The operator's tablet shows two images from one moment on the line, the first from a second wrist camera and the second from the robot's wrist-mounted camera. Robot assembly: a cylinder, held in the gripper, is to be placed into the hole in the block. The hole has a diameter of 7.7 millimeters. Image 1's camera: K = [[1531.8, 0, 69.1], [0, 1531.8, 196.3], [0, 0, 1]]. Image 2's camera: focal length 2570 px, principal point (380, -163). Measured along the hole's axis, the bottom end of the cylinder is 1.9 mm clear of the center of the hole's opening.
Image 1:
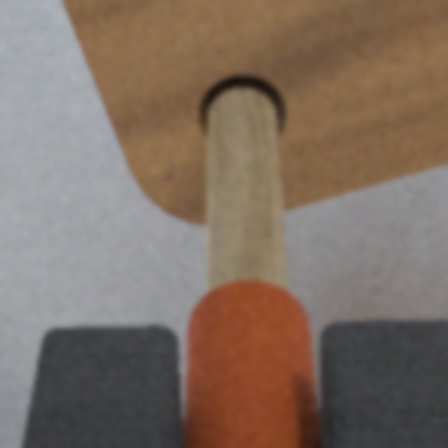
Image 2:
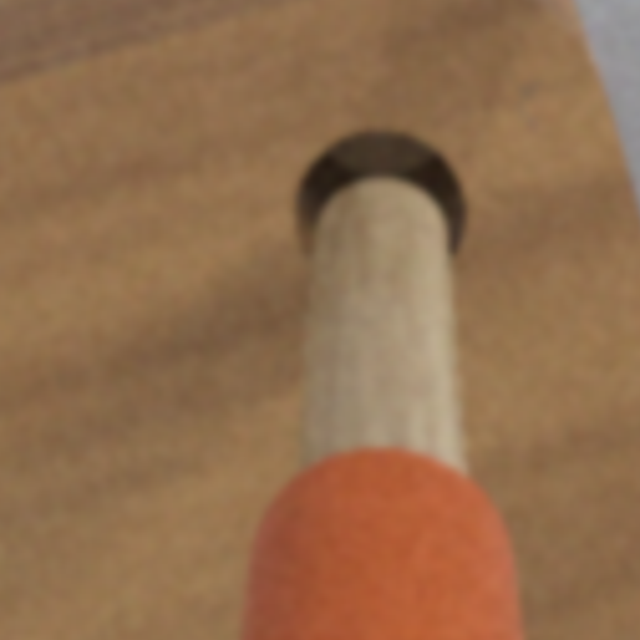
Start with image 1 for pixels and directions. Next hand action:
It's lined up and straight, so slide it straight in.
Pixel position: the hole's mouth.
(242, 115)
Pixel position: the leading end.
(242, 117)
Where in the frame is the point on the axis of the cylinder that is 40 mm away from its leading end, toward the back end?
(250, 385)
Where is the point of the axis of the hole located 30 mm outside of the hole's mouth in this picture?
(250, 295)
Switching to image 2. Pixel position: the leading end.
(380, 240)
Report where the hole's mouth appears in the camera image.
(380, 214)
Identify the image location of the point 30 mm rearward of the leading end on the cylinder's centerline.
(380, 521)
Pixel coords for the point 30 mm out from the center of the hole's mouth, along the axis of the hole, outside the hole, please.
(375, 478)
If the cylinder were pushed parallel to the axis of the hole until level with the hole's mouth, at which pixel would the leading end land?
(381, 227)
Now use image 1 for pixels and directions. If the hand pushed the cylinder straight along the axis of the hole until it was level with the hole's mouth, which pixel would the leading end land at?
(241, 108)
